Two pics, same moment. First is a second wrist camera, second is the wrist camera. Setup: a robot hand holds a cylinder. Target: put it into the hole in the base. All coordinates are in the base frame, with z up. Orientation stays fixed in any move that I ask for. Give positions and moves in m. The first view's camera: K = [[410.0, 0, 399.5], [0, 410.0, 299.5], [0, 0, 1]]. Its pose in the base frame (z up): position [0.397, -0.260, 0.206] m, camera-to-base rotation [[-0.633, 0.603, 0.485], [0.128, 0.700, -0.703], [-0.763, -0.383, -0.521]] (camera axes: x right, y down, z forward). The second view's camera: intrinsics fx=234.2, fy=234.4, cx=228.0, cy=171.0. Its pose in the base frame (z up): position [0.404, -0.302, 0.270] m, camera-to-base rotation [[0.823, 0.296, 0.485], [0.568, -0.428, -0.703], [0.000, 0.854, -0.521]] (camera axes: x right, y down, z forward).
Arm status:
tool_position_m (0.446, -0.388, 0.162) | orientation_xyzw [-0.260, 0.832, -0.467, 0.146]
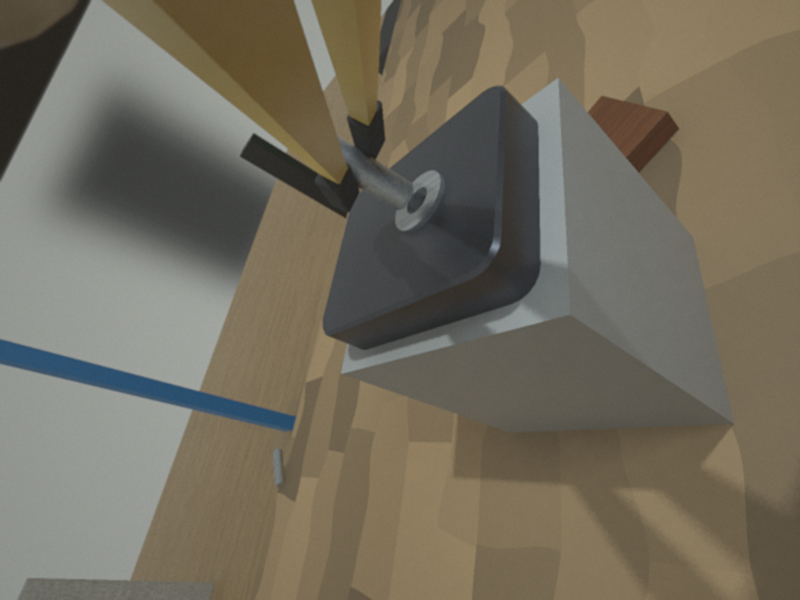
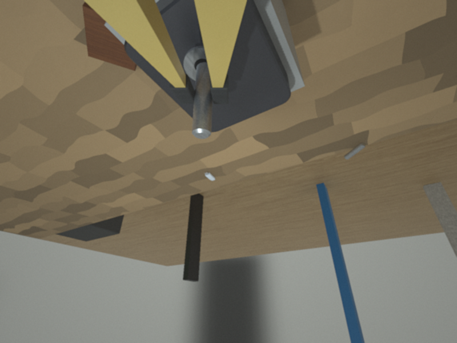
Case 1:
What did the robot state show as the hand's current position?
(0.446, -0.388, 0.162)
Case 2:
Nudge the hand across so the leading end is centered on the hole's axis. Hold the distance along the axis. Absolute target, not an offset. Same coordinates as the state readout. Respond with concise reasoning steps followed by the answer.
Now at (0.446, -0.388, 0.162)
Move by (0.000, -0.004, 0.000)
x: 0.446 + 0.000 = 0.446
y: -0.388 - 0.004 = -0.392
z: 0.162 + 0.000 = 0.162
Final answer: (0.446, -0.392, 0.162)
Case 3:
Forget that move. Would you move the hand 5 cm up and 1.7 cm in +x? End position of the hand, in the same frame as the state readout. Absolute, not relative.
(0.463, -0.388, 0.212)
